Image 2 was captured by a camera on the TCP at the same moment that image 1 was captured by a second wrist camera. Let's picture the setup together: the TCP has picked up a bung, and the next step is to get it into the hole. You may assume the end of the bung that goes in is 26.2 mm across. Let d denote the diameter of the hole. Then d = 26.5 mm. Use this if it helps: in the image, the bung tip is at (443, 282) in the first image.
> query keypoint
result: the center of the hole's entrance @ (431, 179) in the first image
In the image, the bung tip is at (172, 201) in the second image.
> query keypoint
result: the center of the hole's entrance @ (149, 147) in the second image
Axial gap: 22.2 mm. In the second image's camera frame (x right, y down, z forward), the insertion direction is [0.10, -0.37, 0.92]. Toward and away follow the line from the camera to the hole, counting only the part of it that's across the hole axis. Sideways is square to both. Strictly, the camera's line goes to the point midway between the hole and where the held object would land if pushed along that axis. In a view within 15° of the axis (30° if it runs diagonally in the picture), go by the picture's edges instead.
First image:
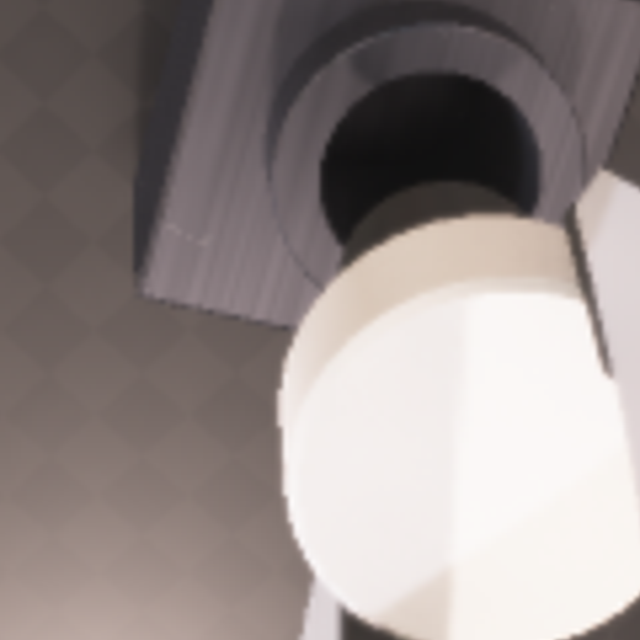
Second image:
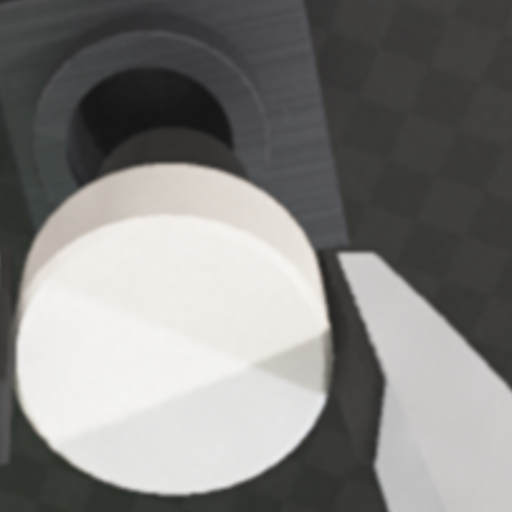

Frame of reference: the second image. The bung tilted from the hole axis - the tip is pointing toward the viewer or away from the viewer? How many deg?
2.2 deg toward
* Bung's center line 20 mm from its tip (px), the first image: (467, 361)
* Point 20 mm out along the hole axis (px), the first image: (459, 242)
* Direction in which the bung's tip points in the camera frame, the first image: [-0.07, -0.37, 0.93]
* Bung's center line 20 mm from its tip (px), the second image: (171, 267)
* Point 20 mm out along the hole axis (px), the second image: (143, 195)
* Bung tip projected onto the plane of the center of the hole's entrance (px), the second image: (175, 147)
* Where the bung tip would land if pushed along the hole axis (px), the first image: (414, 209)

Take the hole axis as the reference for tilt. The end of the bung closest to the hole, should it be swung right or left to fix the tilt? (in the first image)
It should be swung left.
